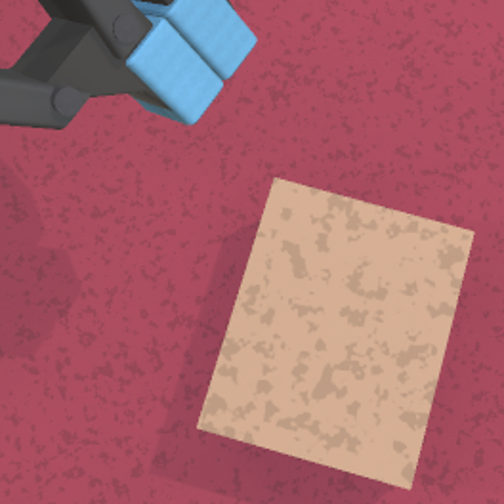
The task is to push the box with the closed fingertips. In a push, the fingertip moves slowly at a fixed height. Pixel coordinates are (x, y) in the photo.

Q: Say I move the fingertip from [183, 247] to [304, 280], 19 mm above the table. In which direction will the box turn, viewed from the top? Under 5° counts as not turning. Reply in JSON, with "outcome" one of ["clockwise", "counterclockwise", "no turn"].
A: {"outcome": "clockwise"}
